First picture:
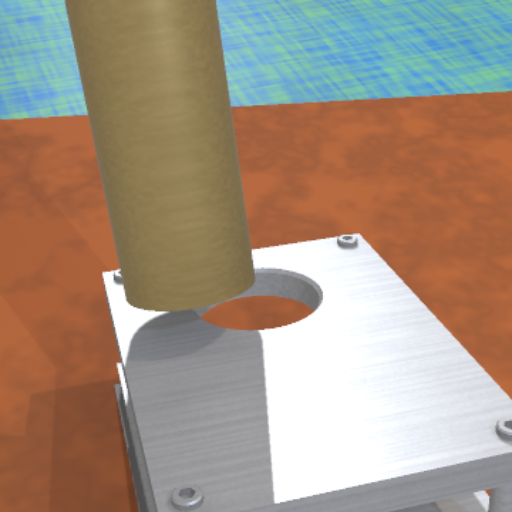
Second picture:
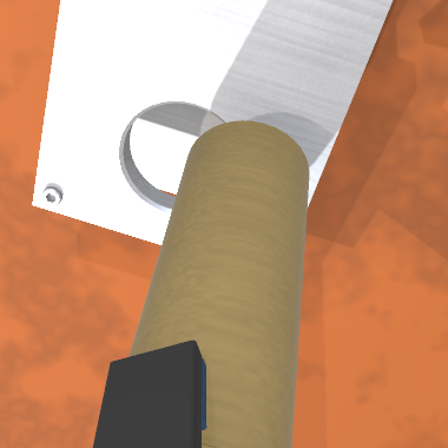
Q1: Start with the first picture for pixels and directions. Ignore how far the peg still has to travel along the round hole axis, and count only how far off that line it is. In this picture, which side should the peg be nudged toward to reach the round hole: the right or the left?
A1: It should be nudged toward the right.
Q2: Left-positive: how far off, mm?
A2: 15.7 mm
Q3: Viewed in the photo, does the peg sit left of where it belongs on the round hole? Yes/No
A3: Yes
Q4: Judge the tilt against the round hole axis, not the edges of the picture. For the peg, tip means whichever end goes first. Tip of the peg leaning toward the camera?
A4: Yes
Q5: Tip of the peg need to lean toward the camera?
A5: No
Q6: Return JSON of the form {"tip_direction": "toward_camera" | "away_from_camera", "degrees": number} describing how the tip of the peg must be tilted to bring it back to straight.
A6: {"tip_direction": "away_from_camera", "degrees": 8}
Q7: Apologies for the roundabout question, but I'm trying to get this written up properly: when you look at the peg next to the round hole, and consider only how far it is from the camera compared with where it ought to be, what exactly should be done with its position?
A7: Move it farther from the camera
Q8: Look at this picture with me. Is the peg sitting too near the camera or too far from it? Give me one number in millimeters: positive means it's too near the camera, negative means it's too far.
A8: +10.4 mm
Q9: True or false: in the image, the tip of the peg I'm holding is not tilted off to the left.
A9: True
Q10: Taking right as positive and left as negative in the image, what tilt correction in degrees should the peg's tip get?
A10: -4°
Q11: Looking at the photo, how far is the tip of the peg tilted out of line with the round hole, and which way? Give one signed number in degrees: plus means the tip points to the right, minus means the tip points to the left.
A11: 4°
